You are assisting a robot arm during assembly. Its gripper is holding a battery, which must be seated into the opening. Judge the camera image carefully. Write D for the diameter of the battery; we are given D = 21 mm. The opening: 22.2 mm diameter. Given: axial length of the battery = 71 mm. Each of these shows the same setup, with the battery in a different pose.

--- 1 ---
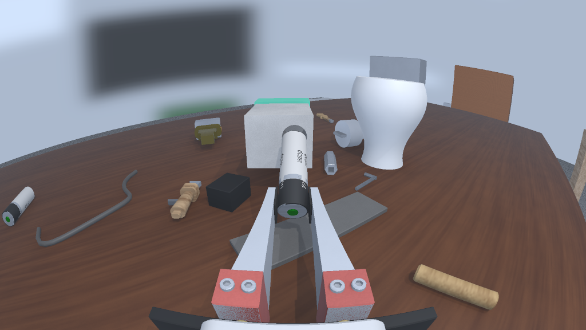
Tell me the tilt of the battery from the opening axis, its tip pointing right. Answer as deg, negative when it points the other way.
1
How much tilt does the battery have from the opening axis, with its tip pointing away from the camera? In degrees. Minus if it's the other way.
-26

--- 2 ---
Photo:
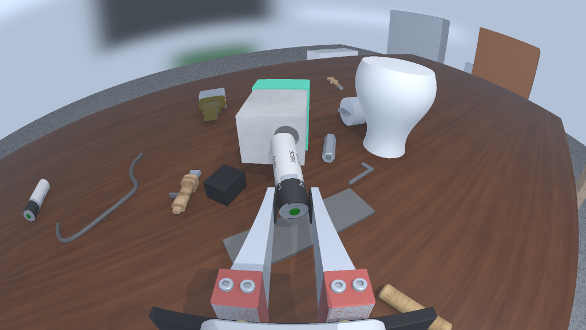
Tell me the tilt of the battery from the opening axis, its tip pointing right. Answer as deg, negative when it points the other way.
-15
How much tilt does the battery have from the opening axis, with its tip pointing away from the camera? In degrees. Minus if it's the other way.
-9

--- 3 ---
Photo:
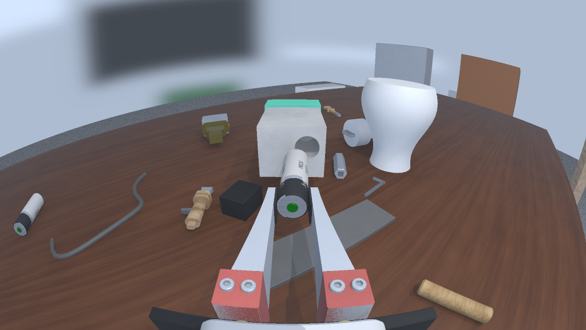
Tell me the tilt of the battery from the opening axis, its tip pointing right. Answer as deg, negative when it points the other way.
2
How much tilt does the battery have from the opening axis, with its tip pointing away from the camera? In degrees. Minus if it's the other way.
-1

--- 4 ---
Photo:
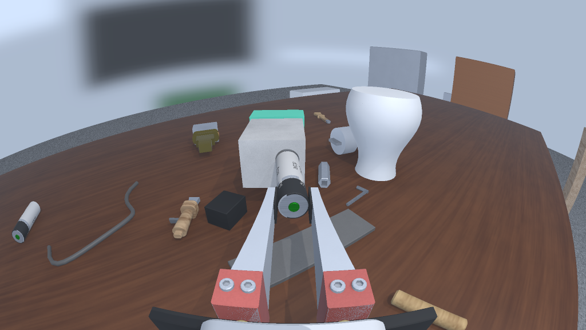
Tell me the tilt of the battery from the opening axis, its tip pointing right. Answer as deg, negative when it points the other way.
-5
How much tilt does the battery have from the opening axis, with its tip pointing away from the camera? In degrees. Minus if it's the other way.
1

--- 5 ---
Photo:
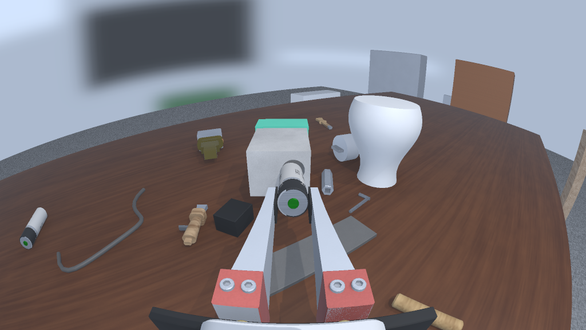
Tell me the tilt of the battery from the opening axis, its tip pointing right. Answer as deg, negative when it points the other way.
-2
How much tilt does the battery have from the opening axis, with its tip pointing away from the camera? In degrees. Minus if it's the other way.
12

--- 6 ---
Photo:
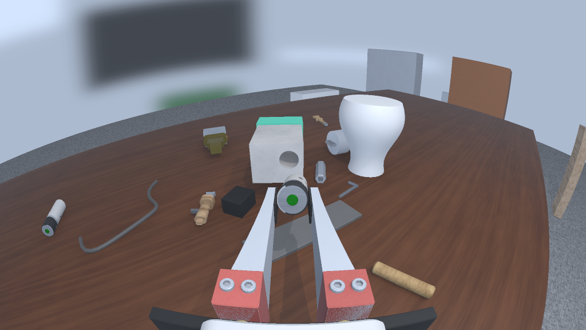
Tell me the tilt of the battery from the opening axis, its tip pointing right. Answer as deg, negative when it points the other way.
3
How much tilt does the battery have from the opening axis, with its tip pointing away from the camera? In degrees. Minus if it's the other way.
23

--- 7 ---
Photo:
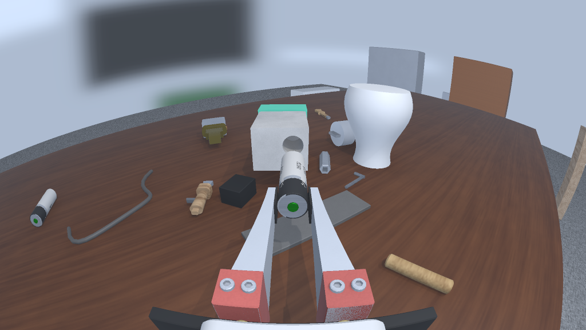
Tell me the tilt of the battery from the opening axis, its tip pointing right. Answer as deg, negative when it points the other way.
0
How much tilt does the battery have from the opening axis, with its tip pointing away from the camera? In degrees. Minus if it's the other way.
0

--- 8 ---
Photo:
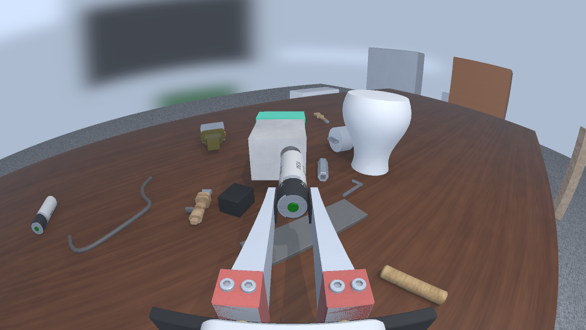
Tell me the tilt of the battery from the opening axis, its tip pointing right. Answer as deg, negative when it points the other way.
0
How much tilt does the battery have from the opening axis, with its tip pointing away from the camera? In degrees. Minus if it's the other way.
-1
